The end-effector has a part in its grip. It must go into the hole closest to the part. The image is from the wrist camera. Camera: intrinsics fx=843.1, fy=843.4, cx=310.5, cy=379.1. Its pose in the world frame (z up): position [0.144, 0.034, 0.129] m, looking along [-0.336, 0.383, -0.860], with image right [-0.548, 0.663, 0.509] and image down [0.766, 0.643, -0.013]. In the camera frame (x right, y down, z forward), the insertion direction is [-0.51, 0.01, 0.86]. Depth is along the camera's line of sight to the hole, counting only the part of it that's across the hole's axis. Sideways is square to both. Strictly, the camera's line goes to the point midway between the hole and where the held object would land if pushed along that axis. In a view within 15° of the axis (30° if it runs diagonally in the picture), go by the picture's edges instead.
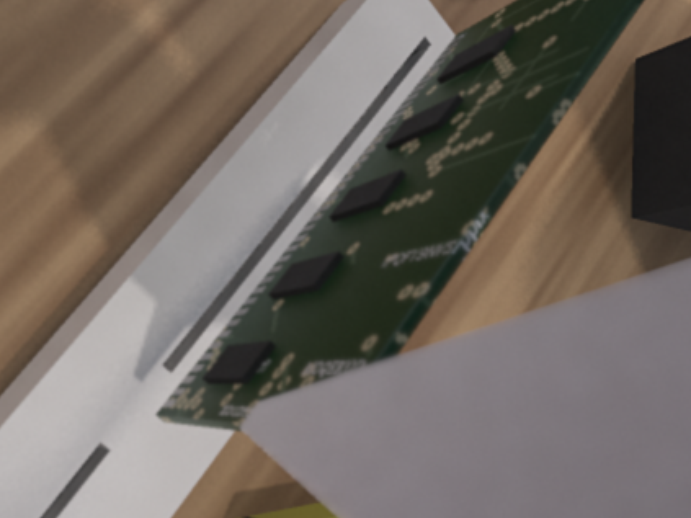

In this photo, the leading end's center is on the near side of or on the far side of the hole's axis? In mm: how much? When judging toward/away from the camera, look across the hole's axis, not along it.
Near side, 9.1 mm
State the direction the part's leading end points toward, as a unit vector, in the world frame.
[-0.02, 0.02, -1.00]
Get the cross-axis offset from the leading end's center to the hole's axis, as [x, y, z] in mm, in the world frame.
[-9.8, 0.8, 0.0]
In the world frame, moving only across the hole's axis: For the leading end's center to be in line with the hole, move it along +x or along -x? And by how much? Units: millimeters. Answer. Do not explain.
-x, 9.8 mm
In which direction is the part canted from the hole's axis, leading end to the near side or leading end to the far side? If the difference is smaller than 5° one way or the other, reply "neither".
neither
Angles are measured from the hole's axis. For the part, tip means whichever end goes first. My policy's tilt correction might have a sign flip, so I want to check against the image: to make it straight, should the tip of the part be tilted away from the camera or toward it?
The tip should be tilted toward the camera.
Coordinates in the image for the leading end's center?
(324, 209)
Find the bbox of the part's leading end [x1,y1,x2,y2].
[162, 41, 456, 412]
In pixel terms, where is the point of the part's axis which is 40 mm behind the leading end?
(515, 139)
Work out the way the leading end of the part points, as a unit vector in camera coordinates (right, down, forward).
[-0.49, 0.01, 0.87]
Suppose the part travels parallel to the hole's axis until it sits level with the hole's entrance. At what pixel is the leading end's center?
(273, 227)
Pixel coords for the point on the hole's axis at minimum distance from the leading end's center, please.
(362, 167)
